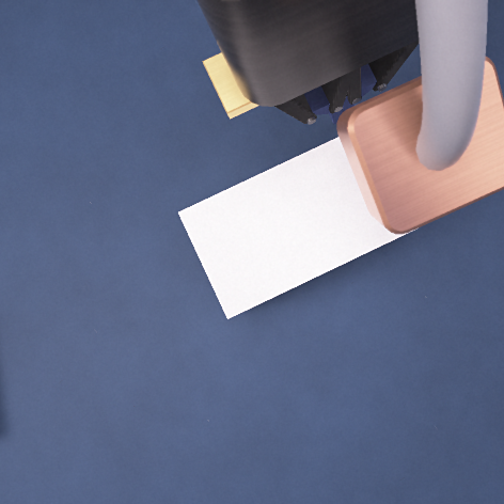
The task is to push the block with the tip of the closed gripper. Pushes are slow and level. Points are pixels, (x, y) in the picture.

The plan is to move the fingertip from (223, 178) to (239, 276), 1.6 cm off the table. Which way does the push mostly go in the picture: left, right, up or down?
down

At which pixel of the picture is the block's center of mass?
(302, 224)

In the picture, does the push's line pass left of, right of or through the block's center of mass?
Left of it

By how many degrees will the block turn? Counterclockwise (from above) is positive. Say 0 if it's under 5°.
41
